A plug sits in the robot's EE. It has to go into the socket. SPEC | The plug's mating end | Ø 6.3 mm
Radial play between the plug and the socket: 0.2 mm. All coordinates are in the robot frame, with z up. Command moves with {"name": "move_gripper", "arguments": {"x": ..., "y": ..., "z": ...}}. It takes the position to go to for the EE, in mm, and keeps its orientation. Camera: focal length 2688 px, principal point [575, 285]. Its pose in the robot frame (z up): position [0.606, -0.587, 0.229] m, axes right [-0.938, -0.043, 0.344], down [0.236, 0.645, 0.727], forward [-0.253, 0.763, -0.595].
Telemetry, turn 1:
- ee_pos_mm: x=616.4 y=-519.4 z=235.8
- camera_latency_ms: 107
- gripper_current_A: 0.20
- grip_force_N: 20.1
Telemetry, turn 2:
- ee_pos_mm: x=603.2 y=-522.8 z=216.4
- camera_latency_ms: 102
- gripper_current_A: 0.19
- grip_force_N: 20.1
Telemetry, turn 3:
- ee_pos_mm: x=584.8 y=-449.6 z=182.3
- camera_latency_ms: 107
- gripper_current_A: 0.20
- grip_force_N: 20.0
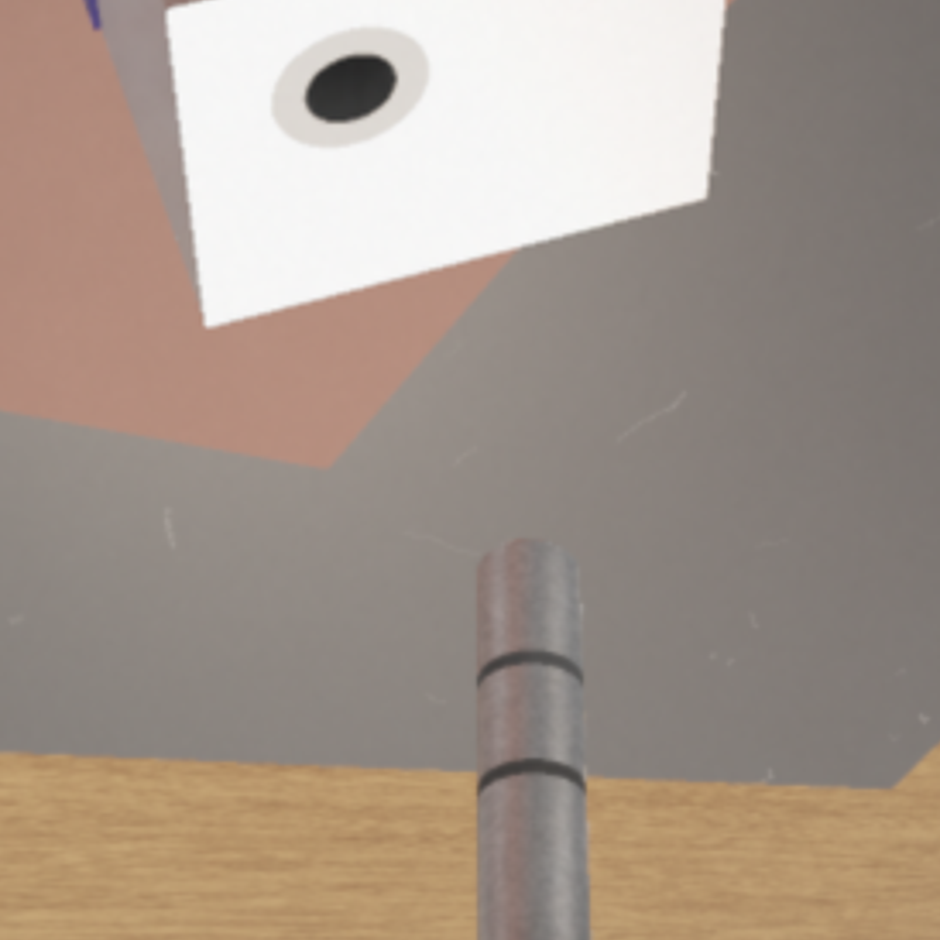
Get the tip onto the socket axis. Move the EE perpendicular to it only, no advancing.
{"name": "move_gripper", "arguments": {"x": 585.1, "y": -456.4, "z": 182.3}}
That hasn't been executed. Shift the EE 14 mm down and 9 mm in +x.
{"name": "move_gripper", "arguments": {"x": 593.8, "y": -449.6, "z": 168.3}}
